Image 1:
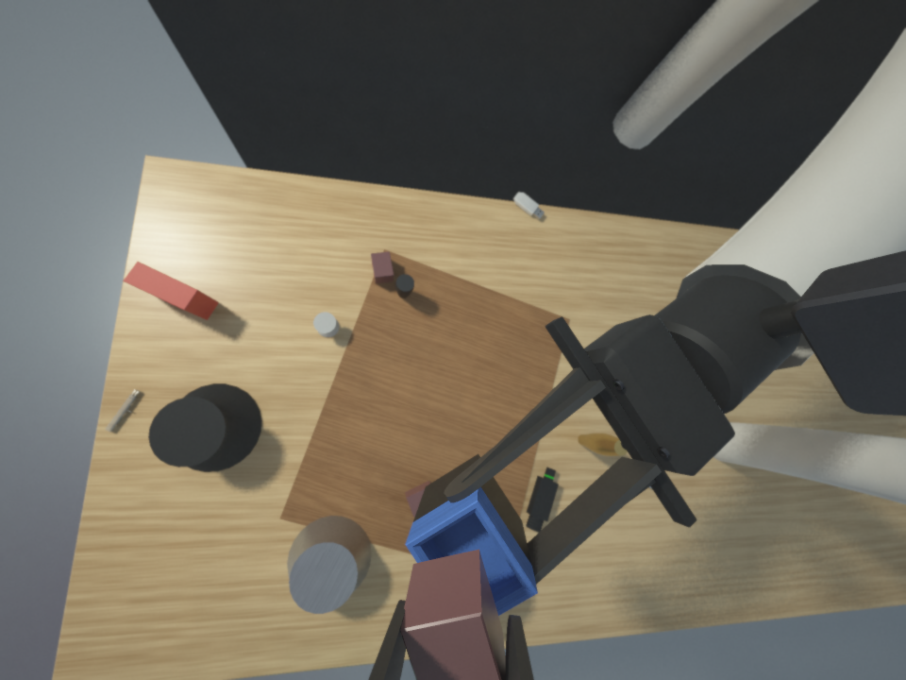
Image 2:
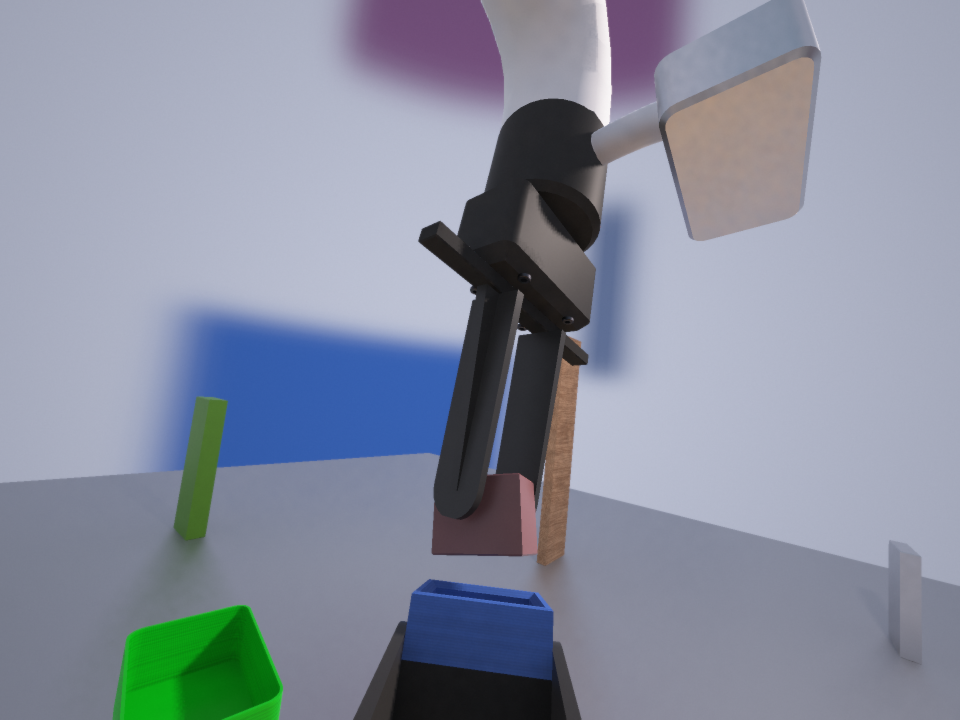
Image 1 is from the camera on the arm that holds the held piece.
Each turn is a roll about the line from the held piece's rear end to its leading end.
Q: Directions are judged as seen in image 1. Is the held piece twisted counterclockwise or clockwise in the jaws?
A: Counterclockwise
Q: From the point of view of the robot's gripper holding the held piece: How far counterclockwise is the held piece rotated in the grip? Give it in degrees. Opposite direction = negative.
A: 19
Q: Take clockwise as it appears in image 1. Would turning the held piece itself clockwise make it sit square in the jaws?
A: Yes
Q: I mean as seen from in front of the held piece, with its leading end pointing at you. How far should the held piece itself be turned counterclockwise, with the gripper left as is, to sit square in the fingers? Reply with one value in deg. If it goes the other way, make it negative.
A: 19
